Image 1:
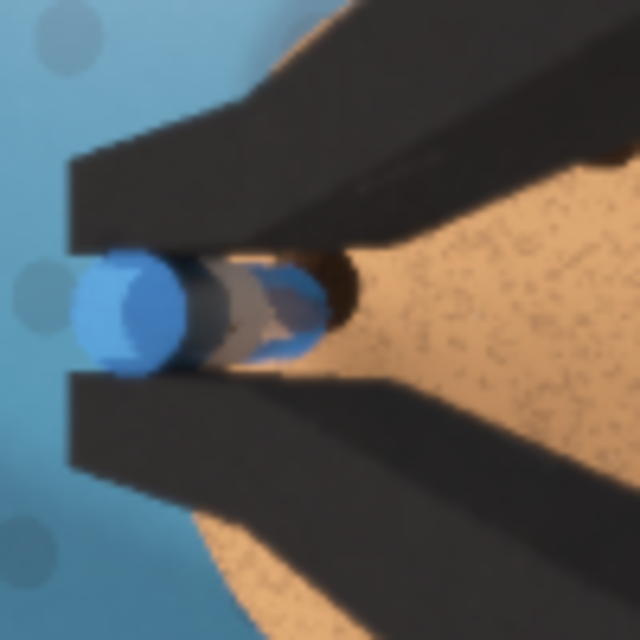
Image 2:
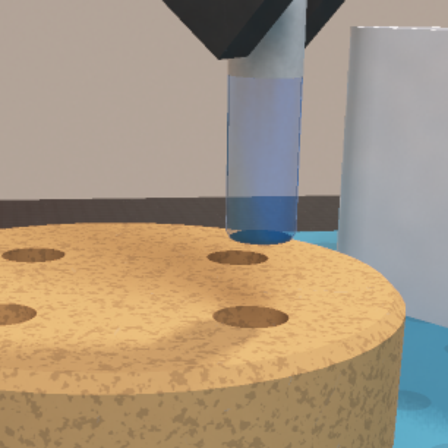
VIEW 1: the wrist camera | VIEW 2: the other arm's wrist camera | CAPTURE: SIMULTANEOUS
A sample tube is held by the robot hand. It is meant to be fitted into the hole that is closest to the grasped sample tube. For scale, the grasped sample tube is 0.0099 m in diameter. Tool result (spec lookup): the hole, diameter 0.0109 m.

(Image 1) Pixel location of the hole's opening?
(312,288)
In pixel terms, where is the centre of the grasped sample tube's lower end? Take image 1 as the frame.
(284,313)
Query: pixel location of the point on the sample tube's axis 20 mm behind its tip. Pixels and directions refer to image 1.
(222,313)
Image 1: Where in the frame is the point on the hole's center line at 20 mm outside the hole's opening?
(258,290)
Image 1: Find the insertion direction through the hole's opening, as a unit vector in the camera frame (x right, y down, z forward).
[0.34, -0.02, 0.94]
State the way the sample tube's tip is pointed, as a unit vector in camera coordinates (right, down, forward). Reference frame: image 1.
[0.35, 0.00, 0.94]
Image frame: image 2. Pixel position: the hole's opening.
(250,316)
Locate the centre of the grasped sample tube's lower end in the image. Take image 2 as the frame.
(260,237)
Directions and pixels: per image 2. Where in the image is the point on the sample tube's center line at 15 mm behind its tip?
(263,127)
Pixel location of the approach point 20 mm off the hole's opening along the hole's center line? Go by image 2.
(255,174)
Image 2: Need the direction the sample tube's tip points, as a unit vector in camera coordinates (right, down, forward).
[-0.02, 0.92, 0.39]
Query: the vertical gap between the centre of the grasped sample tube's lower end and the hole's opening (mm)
11.0
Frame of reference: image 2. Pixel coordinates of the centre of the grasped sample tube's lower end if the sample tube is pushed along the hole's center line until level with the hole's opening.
(258,312)
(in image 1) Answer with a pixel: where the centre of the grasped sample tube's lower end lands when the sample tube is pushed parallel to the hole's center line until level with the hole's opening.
(313,311)
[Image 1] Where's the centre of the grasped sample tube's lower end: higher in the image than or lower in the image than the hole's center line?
lower
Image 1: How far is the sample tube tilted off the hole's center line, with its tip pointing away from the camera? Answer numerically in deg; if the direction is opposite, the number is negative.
0
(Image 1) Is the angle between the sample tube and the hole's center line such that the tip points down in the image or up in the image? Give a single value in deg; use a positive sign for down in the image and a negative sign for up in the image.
1
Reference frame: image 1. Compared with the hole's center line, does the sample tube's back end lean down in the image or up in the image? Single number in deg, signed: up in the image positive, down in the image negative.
1
